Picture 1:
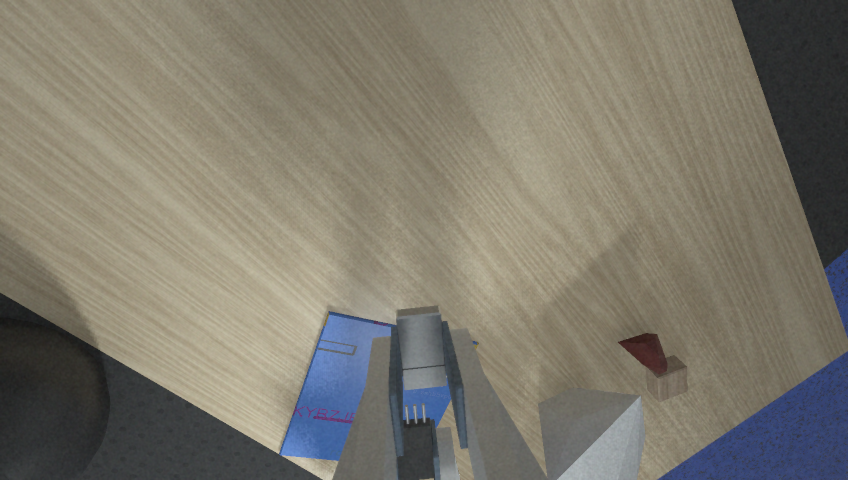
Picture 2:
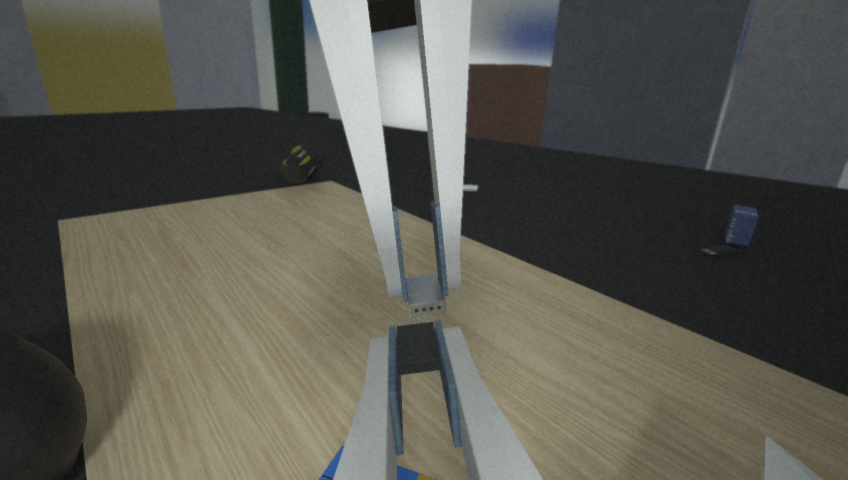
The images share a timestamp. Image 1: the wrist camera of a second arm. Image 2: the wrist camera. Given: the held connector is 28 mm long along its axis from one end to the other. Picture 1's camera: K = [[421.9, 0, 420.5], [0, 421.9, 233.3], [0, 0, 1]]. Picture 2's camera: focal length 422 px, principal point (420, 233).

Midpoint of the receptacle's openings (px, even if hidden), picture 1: (425, 383)
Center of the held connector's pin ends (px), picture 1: (410, 405)
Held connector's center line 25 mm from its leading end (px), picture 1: (416, 469)
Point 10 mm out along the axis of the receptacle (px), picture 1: (427, 410)
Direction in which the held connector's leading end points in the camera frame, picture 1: [-0.07, -0.95, -0.31]
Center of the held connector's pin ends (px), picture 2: (414, 319)
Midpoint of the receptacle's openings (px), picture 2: (428, 309)
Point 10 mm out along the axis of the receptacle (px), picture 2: (431, 323)
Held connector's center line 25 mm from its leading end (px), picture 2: (419, 361)
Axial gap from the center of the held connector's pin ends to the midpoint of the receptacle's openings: 6.9 mm
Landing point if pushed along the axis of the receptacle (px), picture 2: (412, 309)
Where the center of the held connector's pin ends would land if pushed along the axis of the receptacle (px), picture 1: (408, 386)
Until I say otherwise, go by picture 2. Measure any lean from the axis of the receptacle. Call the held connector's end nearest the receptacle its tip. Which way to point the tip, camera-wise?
Toward the camera.
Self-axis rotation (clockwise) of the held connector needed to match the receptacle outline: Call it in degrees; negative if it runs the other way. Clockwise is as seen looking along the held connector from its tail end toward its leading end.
0.0
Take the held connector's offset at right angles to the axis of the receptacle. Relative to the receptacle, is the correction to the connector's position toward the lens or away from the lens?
Away from the lens
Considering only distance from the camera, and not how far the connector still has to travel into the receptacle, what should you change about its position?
Move it farther from the camera
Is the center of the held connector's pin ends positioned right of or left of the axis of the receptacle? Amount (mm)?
Left, 5.0 mm
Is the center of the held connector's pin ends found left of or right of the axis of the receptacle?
Left
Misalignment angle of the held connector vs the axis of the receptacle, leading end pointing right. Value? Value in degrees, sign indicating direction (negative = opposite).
0.9
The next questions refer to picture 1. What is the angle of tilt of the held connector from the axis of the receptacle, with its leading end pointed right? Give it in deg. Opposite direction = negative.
1.1
